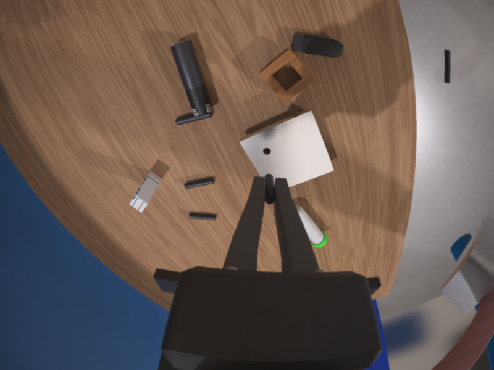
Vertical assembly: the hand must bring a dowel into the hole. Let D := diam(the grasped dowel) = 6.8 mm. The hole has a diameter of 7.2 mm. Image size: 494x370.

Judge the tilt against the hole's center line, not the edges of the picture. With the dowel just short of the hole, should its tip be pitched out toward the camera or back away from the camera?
Out toward the camera
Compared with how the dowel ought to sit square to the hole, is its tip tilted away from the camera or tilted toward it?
Away from the camera
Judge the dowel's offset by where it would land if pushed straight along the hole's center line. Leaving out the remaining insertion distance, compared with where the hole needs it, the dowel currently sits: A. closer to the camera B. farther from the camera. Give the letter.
B
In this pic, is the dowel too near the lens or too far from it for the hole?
Too far
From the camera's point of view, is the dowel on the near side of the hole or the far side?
The far side.
